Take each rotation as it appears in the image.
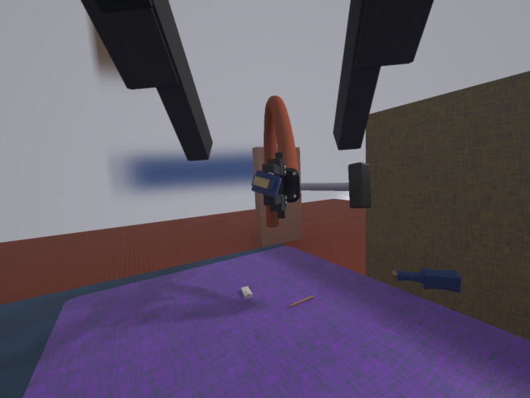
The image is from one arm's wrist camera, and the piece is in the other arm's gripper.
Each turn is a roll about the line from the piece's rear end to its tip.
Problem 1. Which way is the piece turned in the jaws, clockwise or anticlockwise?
Clockwise
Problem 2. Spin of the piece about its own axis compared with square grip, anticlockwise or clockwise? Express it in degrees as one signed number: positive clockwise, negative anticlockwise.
19
